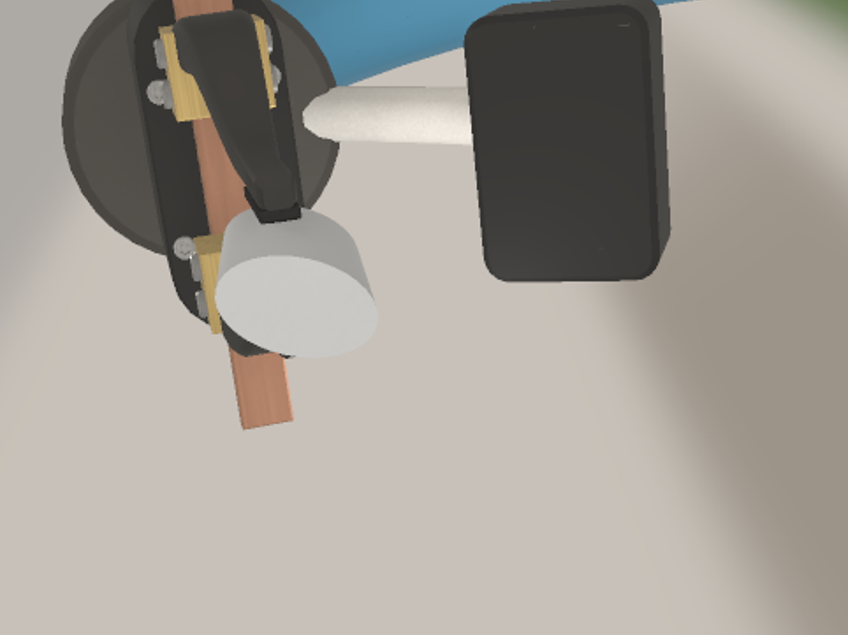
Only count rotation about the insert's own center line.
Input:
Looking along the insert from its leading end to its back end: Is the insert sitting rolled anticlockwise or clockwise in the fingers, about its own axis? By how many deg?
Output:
20° clockwise

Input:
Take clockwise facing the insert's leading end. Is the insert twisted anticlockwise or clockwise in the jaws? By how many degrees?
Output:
20° clockwise
